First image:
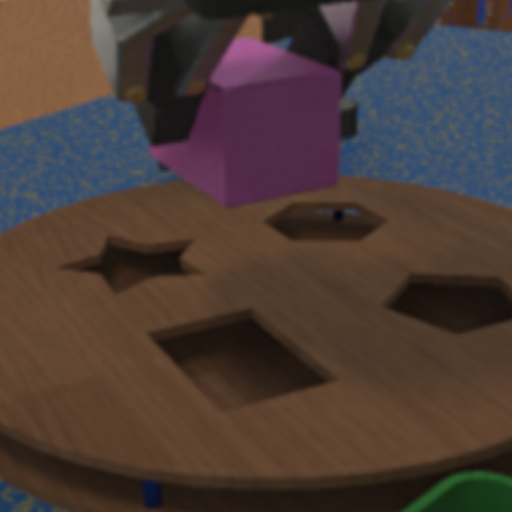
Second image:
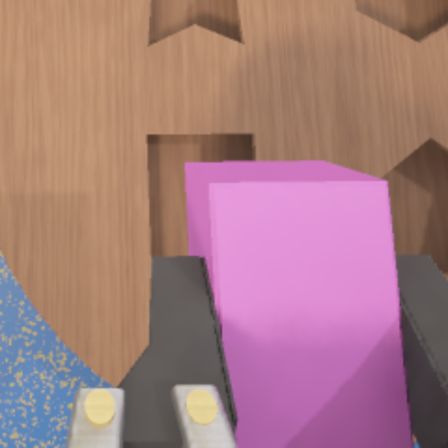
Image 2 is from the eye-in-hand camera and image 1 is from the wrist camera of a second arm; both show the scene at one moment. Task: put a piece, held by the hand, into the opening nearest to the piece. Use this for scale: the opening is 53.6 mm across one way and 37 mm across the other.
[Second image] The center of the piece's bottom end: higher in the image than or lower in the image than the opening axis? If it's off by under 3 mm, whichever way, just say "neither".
neither
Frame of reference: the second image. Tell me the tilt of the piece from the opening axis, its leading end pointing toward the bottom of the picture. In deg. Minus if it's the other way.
0.0
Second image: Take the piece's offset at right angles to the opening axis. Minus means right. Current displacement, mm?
-2 mm
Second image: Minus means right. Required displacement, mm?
2 mm
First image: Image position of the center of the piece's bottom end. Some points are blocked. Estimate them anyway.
[239, 171]
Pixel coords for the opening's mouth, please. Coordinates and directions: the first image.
[237, 355]
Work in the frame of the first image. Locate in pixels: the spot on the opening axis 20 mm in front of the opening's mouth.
[236, 294]
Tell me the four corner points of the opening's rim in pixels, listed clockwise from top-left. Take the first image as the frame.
[145, 332], [251, 307], [339, 380], [220, 412]
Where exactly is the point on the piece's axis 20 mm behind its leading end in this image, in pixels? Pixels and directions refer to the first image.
[238, 99]
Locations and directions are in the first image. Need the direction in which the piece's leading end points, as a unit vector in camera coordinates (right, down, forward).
[0.05, 0.90, 0.43]
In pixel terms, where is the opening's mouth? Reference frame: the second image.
[204, 215]
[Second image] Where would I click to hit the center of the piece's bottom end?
[259, 270]
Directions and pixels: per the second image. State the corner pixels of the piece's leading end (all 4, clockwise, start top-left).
[188, 165], [318, 164], [336, 383], [197, 383]
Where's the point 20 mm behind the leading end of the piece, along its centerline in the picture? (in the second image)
[289, 304]
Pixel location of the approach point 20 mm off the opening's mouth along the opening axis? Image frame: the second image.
[217, 230]
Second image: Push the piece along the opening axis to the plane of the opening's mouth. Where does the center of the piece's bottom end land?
[210, 214]
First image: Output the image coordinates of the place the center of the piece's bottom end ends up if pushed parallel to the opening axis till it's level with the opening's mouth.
[243, 353]
